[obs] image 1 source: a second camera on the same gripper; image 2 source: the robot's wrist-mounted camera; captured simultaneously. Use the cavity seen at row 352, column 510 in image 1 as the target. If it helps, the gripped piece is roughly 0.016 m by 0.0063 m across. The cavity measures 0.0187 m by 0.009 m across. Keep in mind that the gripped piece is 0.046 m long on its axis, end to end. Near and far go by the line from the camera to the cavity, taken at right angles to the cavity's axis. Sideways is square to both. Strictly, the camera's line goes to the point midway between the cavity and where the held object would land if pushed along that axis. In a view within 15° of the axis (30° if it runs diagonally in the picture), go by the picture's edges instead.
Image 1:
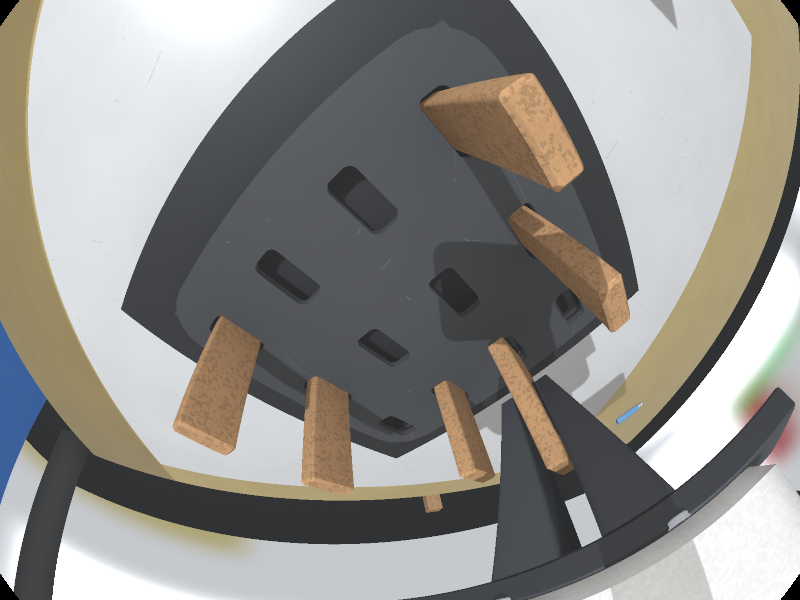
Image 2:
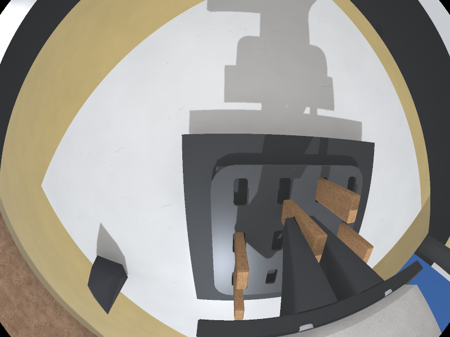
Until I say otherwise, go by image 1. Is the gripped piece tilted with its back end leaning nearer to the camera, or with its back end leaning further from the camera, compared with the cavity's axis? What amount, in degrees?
0°
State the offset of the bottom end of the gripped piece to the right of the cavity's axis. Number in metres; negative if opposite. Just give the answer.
-0.002
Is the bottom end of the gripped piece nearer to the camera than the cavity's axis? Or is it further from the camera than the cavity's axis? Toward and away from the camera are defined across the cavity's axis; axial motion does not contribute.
nearer
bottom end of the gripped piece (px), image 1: (503, 351)
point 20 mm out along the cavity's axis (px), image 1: (533, 391)
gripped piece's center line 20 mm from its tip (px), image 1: (528, 395)
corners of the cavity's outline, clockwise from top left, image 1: (490, 348), (510, 333), (528, 356), (511, 369)
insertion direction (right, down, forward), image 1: [-0.15, -0.56, 0.82]
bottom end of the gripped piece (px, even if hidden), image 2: (286, 210)
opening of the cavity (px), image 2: (284, 191)
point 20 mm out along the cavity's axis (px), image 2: (295, 202)
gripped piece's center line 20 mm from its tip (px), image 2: (297, 224)
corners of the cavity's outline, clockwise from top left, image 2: (279, 178), (291, 177), (289, 204), (276, 205)
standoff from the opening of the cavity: 0.006 m
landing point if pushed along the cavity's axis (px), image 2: (283, 207)
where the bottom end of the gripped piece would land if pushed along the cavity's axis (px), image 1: (497, 339)
